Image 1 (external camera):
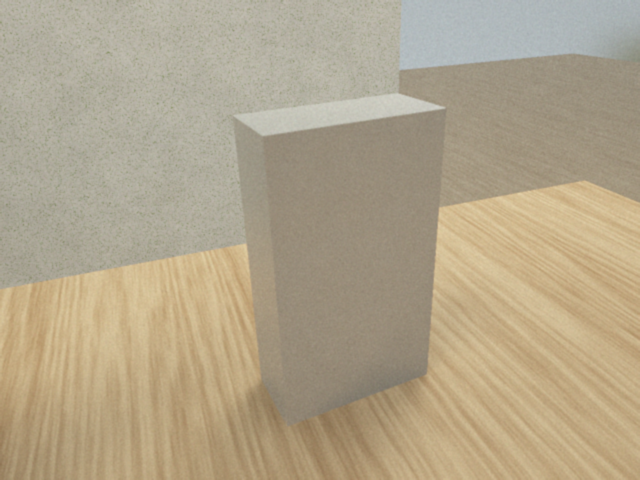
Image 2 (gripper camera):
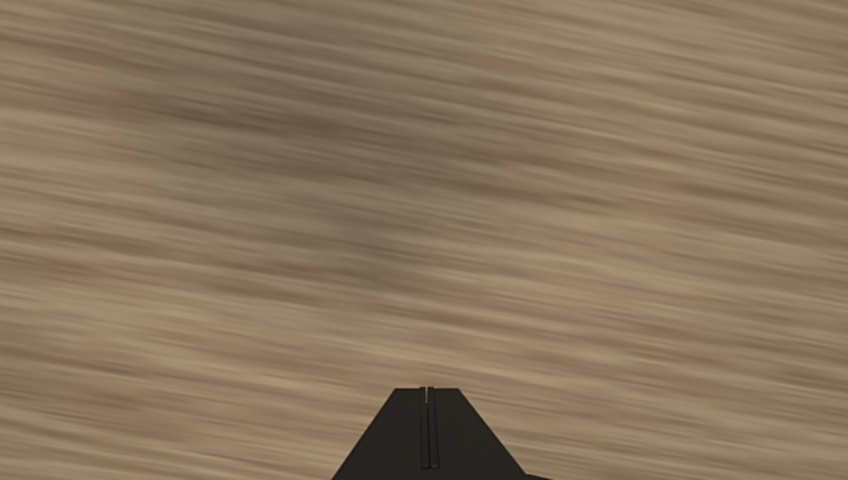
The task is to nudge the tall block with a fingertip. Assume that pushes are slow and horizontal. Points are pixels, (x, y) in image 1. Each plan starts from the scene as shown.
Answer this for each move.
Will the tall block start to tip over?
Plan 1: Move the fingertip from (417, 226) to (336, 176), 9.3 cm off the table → Yes
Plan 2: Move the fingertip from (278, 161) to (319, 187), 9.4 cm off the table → Yes
